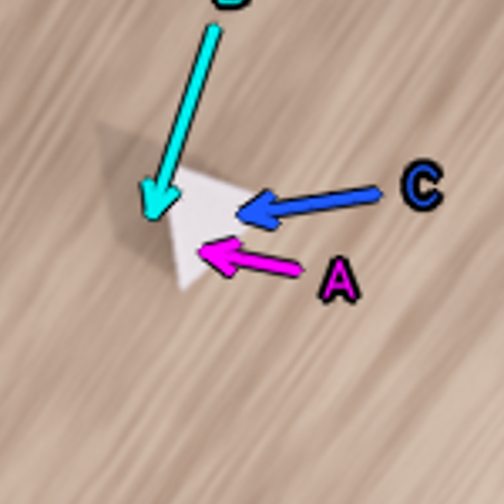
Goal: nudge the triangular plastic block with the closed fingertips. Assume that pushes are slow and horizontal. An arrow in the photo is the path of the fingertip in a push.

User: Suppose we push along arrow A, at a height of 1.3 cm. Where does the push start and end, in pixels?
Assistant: From (296, 270) to (206, 252)

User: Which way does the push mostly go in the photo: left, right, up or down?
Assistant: left

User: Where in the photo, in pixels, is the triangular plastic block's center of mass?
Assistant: (204, 219)

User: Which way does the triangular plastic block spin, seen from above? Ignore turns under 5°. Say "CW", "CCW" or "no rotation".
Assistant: CW
